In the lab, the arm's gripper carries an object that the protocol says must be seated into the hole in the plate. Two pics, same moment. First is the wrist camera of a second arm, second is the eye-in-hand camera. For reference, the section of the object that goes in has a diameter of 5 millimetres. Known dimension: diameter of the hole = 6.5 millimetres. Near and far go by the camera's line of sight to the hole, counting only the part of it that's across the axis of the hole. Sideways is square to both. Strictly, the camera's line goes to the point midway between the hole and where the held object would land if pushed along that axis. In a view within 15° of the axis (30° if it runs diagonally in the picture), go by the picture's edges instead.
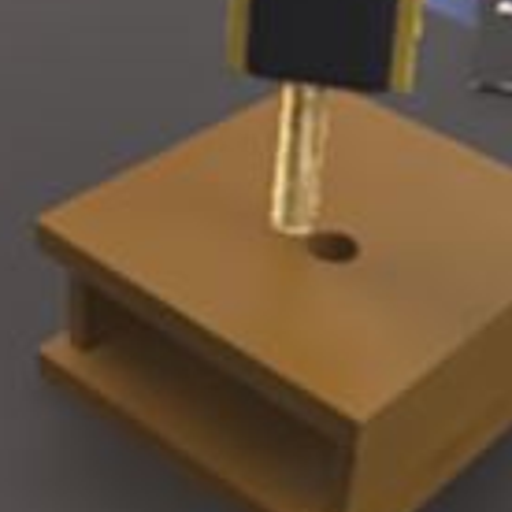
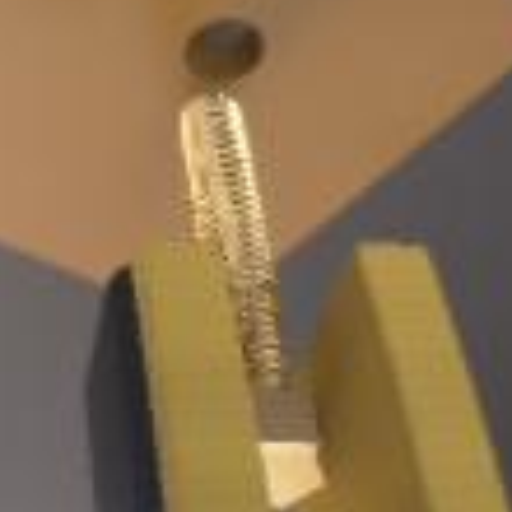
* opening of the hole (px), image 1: (332, 246)
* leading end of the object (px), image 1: (293, 223)
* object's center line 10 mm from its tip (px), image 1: (301, 149)
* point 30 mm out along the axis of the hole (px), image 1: (360, 20)
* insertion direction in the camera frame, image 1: [-0.05, 0.85, 0.52]
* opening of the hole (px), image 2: (224, 51)
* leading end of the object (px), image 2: (210, 114)
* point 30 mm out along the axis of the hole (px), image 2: (313, 365)
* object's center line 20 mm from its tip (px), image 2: (243, 311)
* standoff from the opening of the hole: 2.0 mm
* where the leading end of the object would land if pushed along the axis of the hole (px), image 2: (205, 98)
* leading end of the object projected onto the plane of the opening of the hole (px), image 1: (291, 237)

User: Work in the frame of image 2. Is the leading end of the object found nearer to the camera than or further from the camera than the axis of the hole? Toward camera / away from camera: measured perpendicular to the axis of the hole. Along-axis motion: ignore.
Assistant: further

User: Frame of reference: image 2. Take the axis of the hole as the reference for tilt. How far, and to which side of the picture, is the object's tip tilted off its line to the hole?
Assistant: 3° to the right

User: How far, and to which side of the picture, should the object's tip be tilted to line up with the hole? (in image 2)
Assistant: 3° to the left
